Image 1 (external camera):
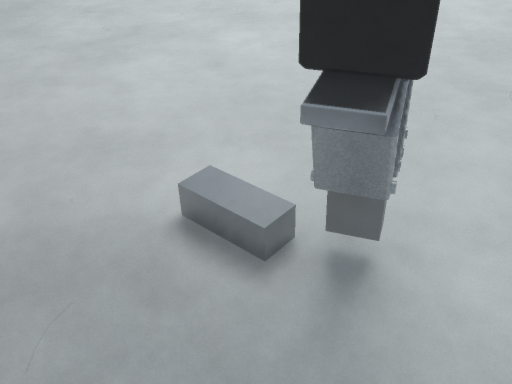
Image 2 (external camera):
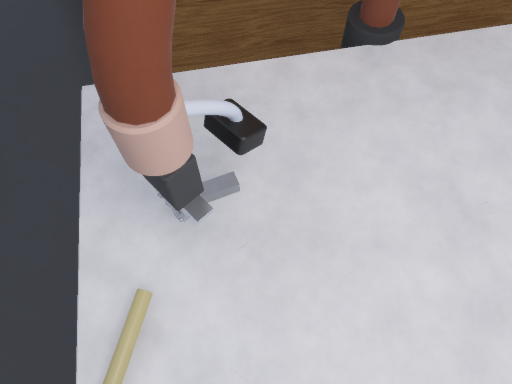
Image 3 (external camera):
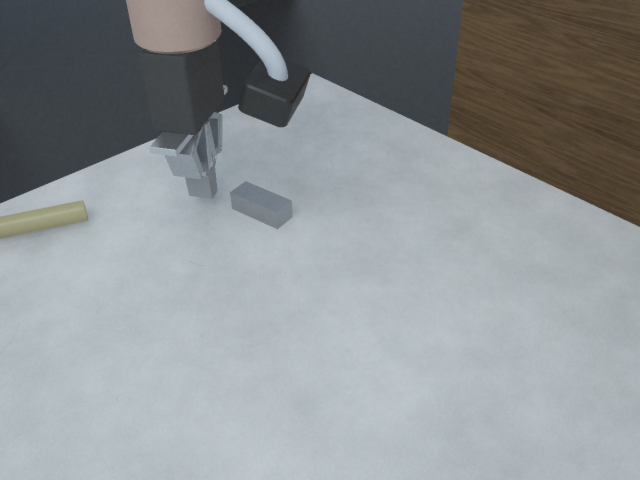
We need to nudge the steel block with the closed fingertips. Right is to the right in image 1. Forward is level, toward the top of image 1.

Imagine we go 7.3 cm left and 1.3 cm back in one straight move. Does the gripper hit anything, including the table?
Yes
